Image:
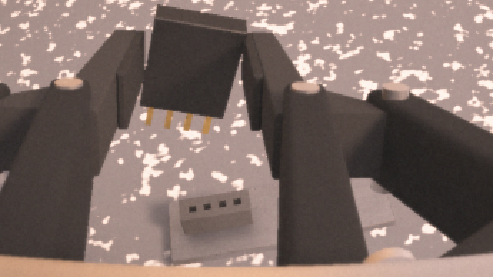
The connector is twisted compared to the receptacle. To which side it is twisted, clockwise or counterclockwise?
Clockwise
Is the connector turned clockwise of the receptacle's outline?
Yes.
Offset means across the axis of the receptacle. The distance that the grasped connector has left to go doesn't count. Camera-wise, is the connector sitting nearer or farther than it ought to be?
nearer
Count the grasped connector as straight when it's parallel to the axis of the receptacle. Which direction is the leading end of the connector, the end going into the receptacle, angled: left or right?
left
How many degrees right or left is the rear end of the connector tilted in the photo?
21° right.
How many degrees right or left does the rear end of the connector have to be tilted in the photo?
21° left.
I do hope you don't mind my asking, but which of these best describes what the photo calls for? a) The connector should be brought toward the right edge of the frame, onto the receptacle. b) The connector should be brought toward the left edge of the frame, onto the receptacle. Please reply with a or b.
a
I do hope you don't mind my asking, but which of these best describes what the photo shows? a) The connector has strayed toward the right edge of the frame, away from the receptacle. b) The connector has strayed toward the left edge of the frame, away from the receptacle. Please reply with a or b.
b
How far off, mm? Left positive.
4.6 mm
